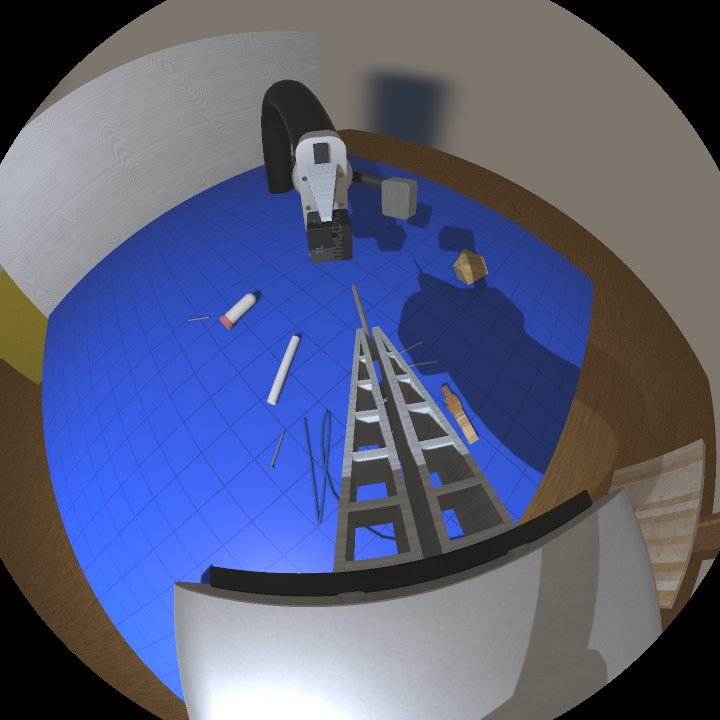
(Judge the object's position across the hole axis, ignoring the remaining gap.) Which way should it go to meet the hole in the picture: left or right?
Left

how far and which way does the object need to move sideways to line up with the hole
5.5 mm left

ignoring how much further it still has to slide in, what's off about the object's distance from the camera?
it's too close

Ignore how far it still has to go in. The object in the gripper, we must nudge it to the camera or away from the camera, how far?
Away from the camera, 1.4 mm.

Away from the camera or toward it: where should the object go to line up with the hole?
Away from it

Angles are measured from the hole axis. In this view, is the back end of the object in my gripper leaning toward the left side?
No

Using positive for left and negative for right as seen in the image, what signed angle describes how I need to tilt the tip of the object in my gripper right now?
-4°

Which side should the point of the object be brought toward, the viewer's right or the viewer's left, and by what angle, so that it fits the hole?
The viewer's right, 4°
